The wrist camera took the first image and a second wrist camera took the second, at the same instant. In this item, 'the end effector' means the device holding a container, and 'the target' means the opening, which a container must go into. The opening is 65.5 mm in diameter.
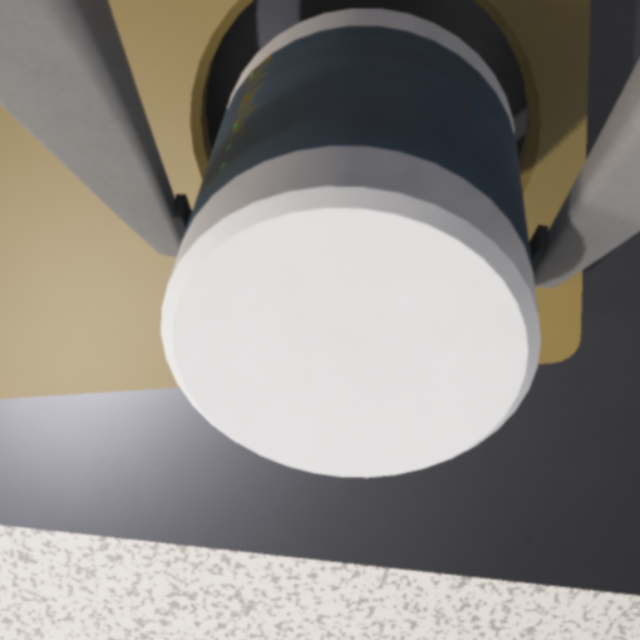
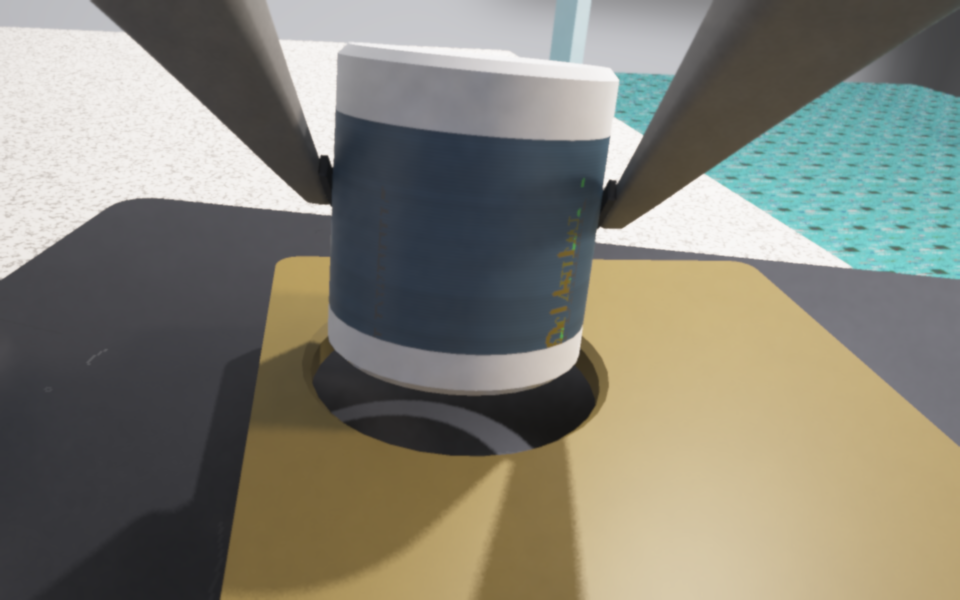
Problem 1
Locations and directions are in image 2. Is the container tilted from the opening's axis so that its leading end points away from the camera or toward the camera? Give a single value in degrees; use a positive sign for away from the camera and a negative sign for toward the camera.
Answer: -8.1
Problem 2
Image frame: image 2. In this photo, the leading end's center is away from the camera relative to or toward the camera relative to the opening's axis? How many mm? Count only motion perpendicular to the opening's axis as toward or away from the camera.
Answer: 0.5 mm away
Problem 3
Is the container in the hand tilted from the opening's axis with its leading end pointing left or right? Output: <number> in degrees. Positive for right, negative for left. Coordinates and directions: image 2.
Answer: -0.5
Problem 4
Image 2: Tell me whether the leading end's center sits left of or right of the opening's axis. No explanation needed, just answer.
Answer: Left
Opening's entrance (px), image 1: (364, 137)
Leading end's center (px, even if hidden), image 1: (369, 147)
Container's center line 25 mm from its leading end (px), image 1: (362, 218)
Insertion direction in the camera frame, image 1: [0.02, -0.57, 0.82]
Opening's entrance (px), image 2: (457, 359)
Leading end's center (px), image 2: (453, 344)
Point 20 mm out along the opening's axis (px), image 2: (464, 280)
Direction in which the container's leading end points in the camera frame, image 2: [-0.09, 0.94, 0.32]
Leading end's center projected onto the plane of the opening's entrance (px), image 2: (452, 358)
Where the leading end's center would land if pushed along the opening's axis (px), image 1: (370, 140)
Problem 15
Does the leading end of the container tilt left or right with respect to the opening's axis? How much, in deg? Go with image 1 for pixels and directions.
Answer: 0.4° right
